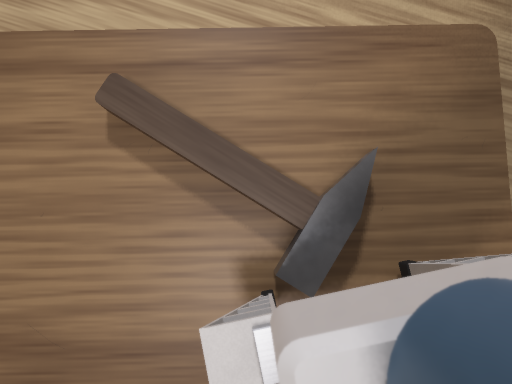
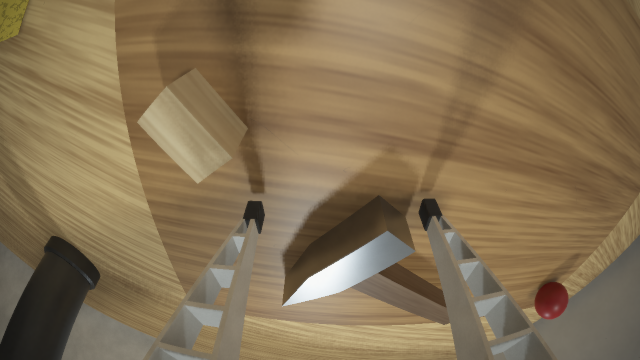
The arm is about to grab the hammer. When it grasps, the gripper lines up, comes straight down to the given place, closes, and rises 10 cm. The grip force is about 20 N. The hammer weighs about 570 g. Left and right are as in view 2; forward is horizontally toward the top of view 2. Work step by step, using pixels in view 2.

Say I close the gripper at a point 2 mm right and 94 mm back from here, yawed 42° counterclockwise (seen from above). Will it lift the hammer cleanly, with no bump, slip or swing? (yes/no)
Open fingertips: (300, 304) and (384, 268)
Their height above the table: 8 mm
Way in: a finger hits the hammer at (383, 280).
Answer: no
